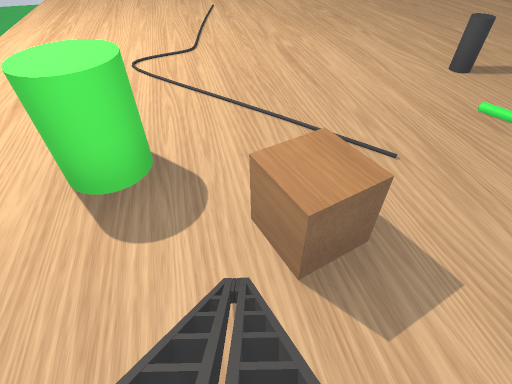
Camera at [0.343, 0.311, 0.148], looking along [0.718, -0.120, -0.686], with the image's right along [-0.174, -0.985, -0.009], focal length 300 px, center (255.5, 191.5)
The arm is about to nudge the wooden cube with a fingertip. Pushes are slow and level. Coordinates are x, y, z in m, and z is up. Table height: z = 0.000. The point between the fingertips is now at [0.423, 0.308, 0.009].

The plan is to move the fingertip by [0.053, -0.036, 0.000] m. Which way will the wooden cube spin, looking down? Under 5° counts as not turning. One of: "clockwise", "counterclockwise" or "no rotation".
clockwise
